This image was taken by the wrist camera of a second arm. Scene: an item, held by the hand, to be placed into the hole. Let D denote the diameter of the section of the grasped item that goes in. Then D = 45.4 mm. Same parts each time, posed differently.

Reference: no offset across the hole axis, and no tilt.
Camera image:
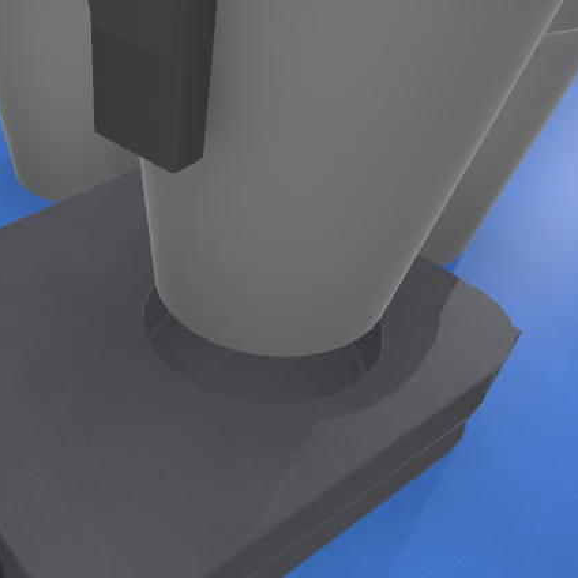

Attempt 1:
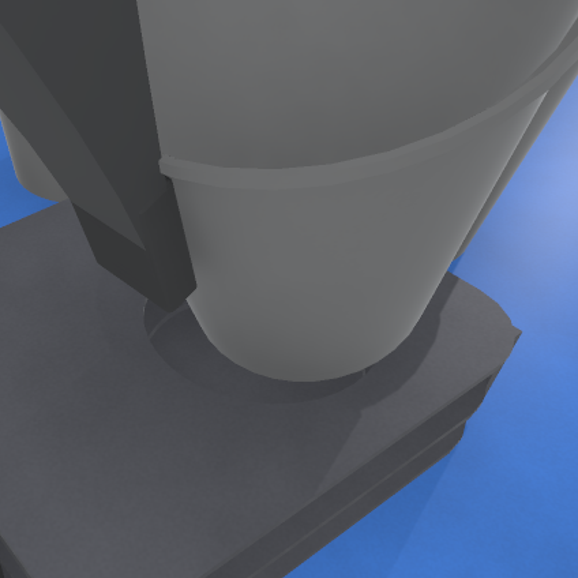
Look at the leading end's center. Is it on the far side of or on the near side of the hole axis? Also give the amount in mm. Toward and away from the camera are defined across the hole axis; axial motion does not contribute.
far side, 3 mm
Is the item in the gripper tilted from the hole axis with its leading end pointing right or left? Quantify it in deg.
right, 8°
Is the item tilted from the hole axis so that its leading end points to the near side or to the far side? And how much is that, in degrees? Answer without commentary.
far side, 18°
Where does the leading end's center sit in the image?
[305, 281]
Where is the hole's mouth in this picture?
[261, 314]
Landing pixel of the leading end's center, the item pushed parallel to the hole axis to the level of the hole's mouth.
[298, 311]

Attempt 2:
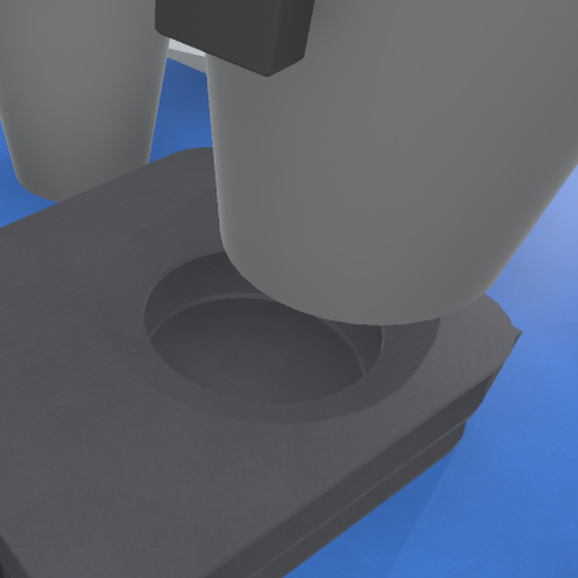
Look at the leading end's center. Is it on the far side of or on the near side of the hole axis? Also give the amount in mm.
near side, 8 mm
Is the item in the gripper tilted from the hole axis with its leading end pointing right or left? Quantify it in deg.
right, 2°
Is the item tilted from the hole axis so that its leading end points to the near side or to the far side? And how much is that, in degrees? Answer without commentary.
far side, 3°
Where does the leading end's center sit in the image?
[357, 228]
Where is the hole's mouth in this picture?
[261, 314]
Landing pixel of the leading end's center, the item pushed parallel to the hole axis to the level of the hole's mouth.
[320, 353]

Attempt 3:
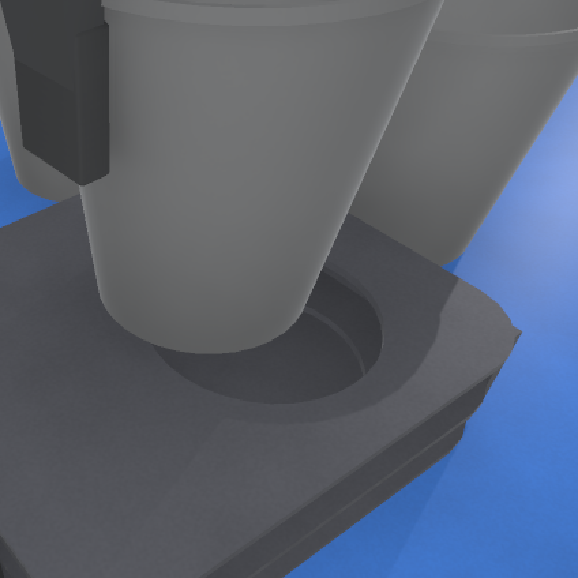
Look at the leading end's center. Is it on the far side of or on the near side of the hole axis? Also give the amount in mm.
far side, 8 mm
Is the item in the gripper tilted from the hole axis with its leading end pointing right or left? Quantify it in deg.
left, 1°
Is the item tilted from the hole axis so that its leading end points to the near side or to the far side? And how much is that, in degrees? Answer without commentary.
near side, 1°
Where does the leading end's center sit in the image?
[200, 281]
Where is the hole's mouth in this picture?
[261, 314]
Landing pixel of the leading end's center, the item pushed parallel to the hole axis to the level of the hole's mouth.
[200, 283]
